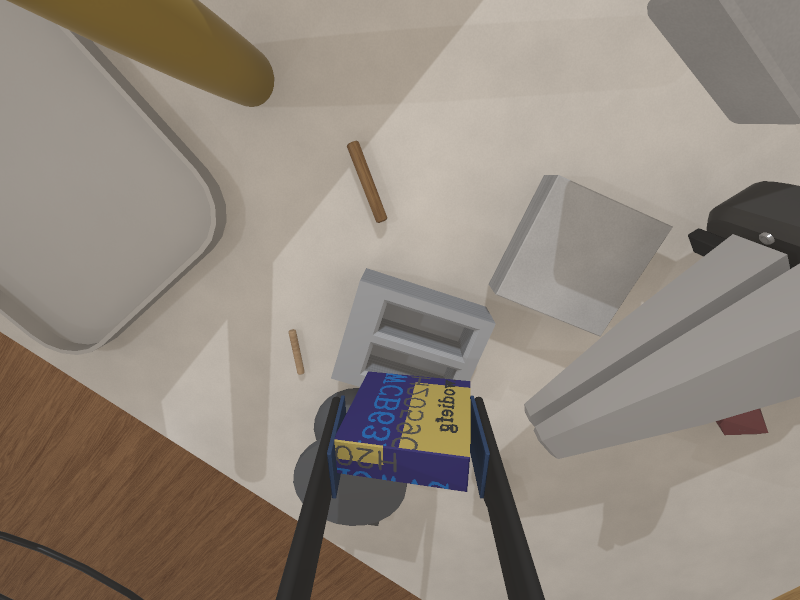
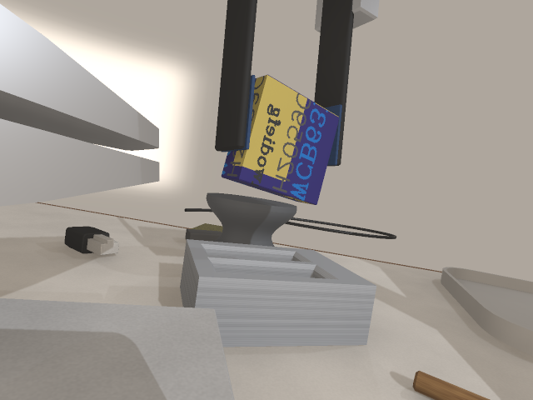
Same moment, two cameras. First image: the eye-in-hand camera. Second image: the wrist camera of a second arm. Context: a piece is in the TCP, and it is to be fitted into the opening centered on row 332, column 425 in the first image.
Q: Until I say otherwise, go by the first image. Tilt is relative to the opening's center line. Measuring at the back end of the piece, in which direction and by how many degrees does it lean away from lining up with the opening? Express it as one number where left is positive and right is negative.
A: +9°

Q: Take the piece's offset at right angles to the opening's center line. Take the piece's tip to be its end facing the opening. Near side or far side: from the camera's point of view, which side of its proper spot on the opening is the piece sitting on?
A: Far side

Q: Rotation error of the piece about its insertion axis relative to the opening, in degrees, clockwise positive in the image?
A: -18

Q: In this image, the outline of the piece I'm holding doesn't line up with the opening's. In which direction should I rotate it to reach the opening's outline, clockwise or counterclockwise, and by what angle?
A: Clockwise, 18°.

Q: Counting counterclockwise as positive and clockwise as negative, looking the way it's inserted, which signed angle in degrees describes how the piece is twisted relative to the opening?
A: 18°

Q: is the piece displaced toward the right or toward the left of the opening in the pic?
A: toward the left

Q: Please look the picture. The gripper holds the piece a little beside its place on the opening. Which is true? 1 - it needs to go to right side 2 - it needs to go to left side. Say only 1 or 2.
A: 1
